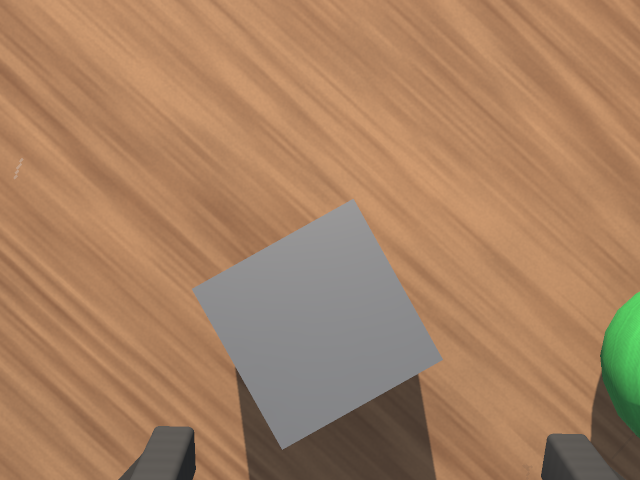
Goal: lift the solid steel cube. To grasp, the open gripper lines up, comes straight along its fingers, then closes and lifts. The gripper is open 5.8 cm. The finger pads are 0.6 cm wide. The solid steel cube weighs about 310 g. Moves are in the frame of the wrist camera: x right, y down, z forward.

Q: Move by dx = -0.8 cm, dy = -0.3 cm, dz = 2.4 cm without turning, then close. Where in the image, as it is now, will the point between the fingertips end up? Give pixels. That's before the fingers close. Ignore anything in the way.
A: (322, 393)

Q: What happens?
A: It slips out as the fingers close.

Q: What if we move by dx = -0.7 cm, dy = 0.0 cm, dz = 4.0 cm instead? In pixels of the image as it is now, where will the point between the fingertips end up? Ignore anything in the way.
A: (327, 387)

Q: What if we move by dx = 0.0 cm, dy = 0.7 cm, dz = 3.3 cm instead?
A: (356, 427)

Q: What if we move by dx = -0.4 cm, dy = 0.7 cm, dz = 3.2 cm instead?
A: (339, 428)

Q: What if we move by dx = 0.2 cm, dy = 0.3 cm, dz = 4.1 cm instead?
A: (360, 398)

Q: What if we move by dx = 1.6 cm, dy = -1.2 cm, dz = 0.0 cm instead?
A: (462, 378)

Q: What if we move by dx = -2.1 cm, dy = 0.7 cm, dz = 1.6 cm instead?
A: (257, 452)
